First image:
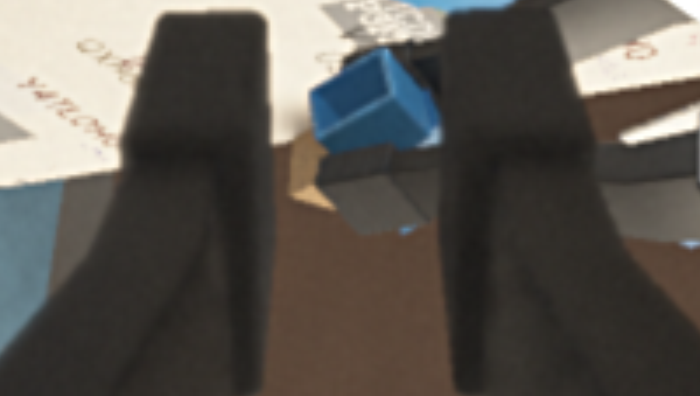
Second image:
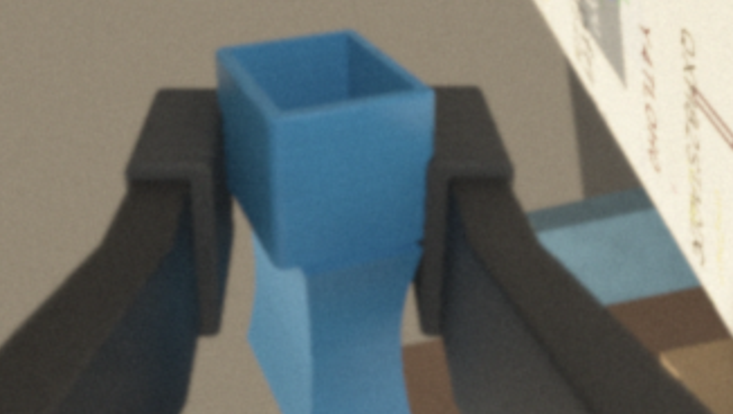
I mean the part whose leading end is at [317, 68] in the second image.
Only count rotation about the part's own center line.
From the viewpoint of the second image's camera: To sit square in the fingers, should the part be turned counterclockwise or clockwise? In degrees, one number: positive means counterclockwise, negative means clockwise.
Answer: -20
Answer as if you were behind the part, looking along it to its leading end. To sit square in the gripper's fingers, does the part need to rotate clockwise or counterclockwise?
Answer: counterclockwise
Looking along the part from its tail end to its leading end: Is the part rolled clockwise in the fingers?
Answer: yes
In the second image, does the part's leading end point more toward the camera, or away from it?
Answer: toward
